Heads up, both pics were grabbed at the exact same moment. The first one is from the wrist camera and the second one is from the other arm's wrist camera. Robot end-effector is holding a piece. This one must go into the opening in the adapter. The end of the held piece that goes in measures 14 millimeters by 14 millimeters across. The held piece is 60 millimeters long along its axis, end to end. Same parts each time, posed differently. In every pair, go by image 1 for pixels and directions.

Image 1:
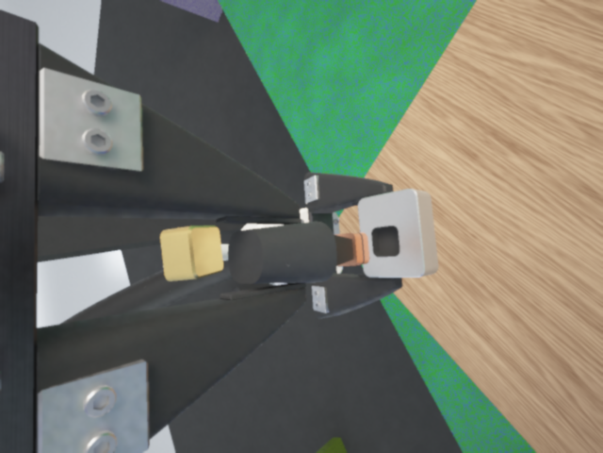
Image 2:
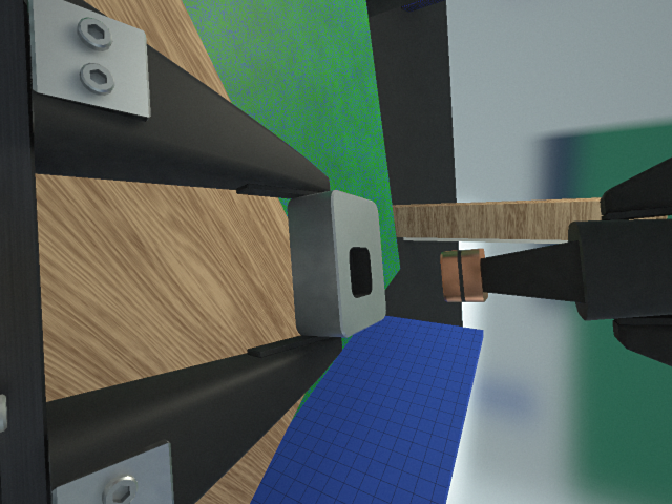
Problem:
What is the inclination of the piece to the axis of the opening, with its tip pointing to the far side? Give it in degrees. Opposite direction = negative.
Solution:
0.0
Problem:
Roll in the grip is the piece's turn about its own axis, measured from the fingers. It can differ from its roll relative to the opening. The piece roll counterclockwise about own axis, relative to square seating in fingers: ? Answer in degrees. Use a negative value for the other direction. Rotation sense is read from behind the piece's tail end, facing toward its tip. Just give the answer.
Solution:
0.0
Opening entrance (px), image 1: (385, 241)
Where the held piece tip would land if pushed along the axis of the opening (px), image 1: (386, 246)
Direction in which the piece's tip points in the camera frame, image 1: [0.72, 0.01, 0.69]

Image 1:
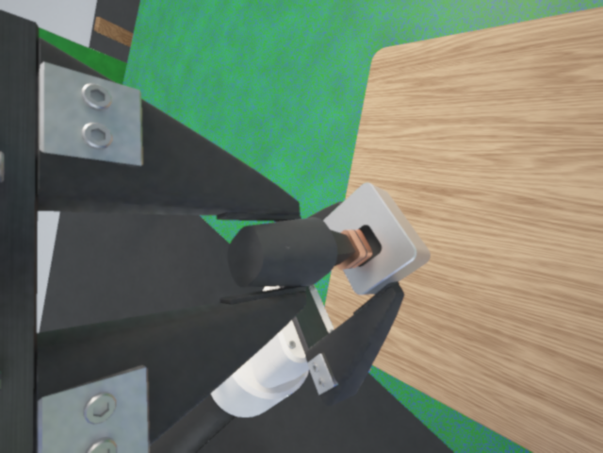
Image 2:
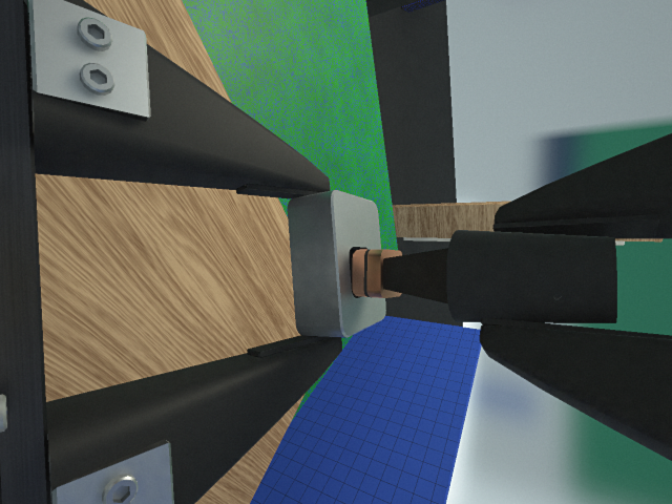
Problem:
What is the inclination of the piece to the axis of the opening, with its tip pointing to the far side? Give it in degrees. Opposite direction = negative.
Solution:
-2.6
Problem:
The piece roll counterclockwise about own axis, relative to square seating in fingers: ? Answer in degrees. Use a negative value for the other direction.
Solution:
28.6
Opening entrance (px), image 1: (362, 245)
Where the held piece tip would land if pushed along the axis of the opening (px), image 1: (358, 249)
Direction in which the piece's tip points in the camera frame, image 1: [0.72, 0.01, 0.69]

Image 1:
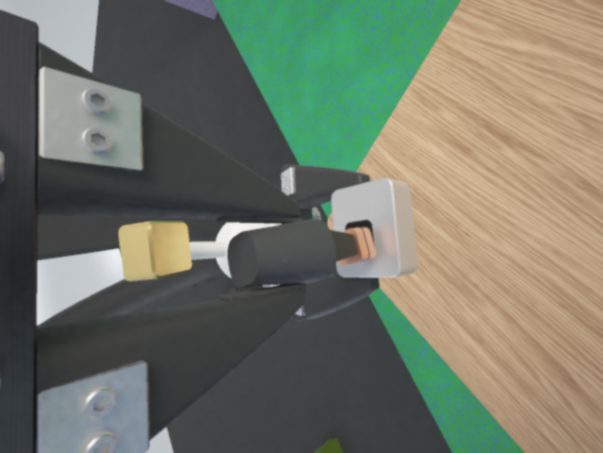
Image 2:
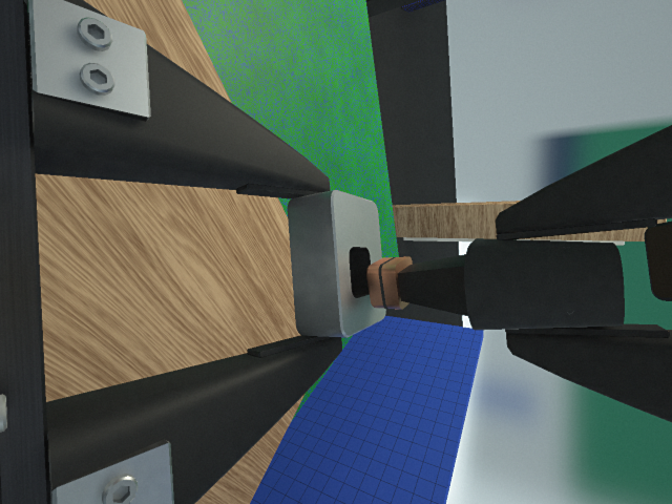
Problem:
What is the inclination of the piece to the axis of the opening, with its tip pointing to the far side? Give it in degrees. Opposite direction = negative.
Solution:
-4.7
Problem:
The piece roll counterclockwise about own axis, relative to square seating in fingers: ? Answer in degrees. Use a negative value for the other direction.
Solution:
11.4
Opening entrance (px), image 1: (358, 237)
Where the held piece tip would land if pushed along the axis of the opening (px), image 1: (366, 245)
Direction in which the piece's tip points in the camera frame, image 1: [0.78, -0.03, 0.63]
